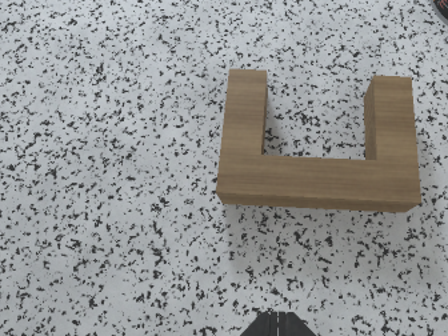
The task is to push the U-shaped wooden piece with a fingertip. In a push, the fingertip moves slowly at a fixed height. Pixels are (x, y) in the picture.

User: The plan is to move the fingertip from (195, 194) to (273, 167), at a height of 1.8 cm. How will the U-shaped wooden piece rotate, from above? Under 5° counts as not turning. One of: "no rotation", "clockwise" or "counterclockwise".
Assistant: no rotation
